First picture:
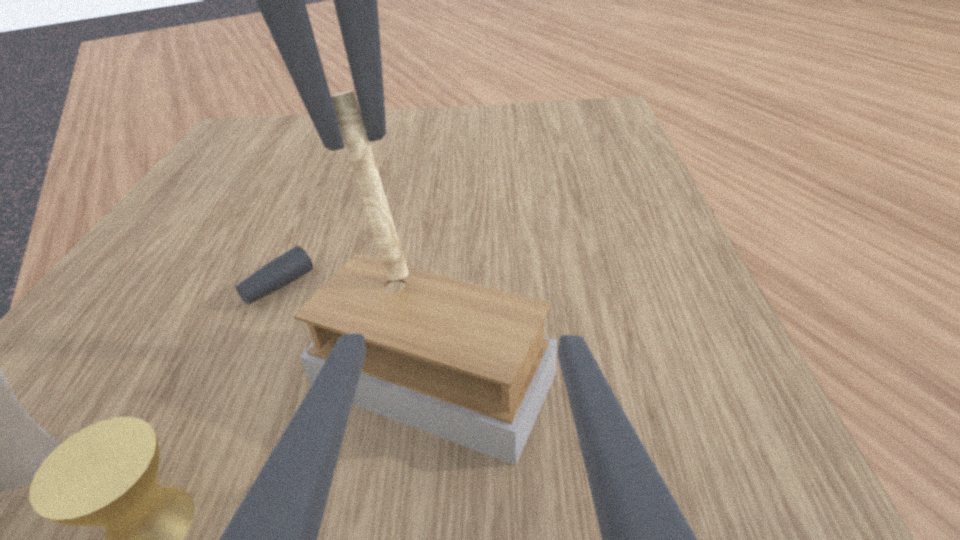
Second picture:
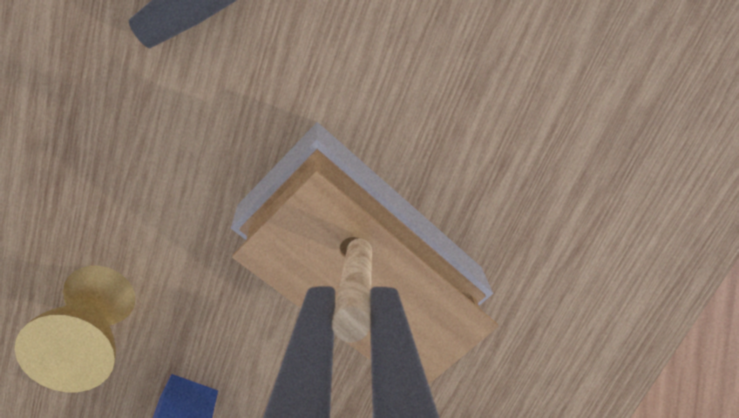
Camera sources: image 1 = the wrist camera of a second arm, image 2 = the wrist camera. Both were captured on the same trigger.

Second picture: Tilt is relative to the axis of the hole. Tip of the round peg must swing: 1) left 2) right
1
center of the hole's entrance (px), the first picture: (394, 285)
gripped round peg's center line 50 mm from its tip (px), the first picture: (361, 157)
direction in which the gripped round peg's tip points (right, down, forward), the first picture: [0.21, 0.88, 0.41]
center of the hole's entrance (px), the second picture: (352, 248)
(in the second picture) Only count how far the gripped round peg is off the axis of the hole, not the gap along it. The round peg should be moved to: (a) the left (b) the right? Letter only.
a
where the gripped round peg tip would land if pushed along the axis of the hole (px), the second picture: (359, 245)
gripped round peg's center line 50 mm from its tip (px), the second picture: (354, 294)
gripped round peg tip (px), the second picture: (359, 250)
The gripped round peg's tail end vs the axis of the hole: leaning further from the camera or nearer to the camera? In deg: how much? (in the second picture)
nearer, 15.9°
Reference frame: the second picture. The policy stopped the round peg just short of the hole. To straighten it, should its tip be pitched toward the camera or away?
Its tip should be pitched toward the camera.
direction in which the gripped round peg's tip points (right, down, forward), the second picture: [0.01, -0.16, 0.99]
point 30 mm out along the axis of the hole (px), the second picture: (356, 295)
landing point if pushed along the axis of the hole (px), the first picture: (399, 282)
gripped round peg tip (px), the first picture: (398, 275)
